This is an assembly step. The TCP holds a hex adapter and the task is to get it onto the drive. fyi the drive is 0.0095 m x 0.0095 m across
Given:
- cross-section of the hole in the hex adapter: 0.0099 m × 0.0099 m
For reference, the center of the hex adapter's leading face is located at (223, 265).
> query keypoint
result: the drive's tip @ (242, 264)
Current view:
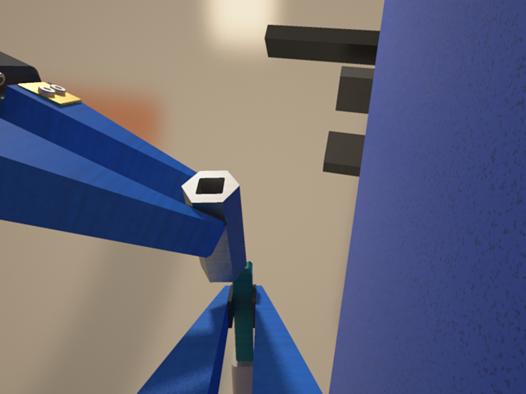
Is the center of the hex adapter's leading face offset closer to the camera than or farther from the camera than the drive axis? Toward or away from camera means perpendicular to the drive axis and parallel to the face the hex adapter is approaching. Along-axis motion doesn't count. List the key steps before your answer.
Leading end at (223, 265), drive at (242, 264)
Gap along the axis ≈ 3.0 mm
Pushed straight on, it lands at (224, 271)
Its miss has a component of 5.0 px closer to the camera
Scale that way ≈ 1.23 px/mm
Offset = 5.0 / 1.23 = 4.1 mm
So: closer

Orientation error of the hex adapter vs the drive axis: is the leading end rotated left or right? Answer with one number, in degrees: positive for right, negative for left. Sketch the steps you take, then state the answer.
Leading end at (223, 265)
30 mm back along its center line: (216, 219)
If it were straight, that would be at (220, 206)
The difference has a component of 4.2 px left
At about 2.44 px/mm, that's 4.2 / 2.44 = 1.7 mm
Its tail end leans asin(1.7 / 30) = 3° that way, so its leading end points right
So: 3

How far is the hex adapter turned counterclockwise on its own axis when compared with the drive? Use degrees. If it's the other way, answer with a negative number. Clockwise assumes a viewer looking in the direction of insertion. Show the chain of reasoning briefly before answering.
Across its leading end, its midline runs from (202, 266) to (245, 265)
Matched to the drive, that would run from (202, 266) to (245, 265)
So it's rolled about 0°
So: 0

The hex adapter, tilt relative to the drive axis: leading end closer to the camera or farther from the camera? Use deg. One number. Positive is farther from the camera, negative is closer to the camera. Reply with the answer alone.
18
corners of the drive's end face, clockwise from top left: (234, 260), (250, 260), (250, 269), (233, 269)
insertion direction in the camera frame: [0.00, 0.93, 0.38]
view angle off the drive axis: 56 deg
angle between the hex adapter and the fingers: 63 deg
